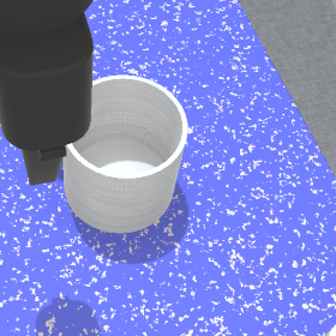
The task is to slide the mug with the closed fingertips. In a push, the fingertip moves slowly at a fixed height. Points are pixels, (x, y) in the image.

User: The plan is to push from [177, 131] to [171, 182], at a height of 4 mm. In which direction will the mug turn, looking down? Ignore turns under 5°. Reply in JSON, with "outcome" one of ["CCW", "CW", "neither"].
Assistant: {"outcome": "CW"}
